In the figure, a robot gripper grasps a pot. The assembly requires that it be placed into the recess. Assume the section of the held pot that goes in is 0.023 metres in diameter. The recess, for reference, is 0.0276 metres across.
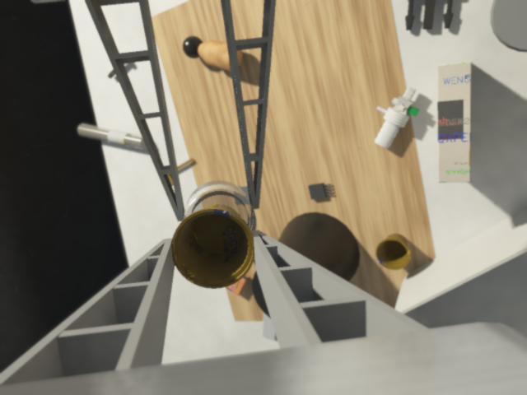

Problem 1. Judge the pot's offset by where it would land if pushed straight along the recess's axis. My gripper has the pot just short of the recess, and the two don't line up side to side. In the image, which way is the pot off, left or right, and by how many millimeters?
Left, 1 mm
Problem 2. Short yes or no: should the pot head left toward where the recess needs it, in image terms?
No
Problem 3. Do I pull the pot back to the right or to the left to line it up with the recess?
right
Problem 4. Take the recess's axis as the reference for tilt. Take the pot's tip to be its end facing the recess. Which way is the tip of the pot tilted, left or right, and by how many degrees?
Right, 6 degrees
